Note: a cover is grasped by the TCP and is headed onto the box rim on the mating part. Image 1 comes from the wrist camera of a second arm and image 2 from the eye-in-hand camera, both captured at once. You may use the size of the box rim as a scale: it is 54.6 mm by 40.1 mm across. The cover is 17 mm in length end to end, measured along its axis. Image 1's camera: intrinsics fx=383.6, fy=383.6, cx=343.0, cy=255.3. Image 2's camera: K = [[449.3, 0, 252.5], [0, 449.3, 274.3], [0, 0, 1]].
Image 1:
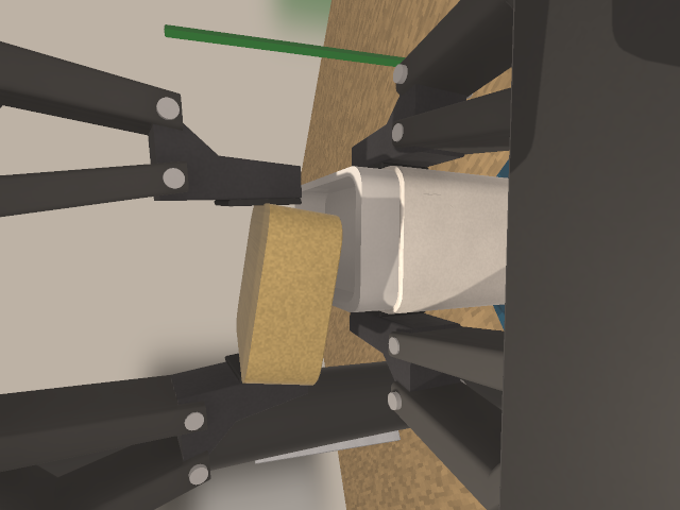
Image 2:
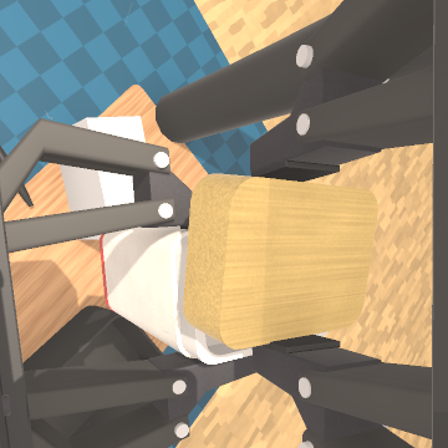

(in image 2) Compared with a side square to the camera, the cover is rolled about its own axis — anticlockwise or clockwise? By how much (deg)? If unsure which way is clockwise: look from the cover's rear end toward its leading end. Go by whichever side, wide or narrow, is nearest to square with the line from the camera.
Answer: Anticlockwise, 13 degrees

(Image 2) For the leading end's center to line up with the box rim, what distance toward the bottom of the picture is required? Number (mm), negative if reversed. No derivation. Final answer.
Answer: 12.4

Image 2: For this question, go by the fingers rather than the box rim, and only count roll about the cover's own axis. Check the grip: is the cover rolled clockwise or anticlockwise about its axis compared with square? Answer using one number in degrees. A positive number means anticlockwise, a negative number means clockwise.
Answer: 1

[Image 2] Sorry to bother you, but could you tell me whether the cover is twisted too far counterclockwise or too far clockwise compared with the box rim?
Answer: Clockwise

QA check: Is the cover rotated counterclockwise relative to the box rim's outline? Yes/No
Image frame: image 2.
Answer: No

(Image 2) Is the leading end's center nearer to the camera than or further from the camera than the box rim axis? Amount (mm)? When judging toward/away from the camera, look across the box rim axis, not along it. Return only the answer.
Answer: Nearer, 7.7 mm

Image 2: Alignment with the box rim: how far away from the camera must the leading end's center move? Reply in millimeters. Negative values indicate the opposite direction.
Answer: 7.7

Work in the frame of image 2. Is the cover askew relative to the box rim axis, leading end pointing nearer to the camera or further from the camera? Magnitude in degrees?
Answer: Nearer, 9 degrees
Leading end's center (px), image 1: x=306, y=284
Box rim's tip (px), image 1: x=321, y=239
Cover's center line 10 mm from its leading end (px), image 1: x=274, y=280
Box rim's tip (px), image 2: x=269, y=291
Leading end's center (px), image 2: x=267, y=252
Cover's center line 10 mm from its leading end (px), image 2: x=290, y=258
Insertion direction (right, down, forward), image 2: [-0.53, -0.10, 0.84]
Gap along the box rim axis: 6.5 mm
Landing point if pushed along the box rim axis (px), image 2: x=256, y=250
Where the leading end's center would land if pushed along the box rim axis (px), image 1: x=326, y=283

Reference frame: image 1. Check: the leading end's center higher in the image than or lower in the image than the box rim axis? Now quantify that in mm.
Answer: Lower, 14.2 mm

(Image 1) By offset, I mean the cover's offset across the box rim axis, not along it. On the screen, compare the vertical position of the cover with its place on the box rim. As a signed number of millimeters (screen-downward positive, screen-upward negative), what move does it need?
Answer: -14.2 mm
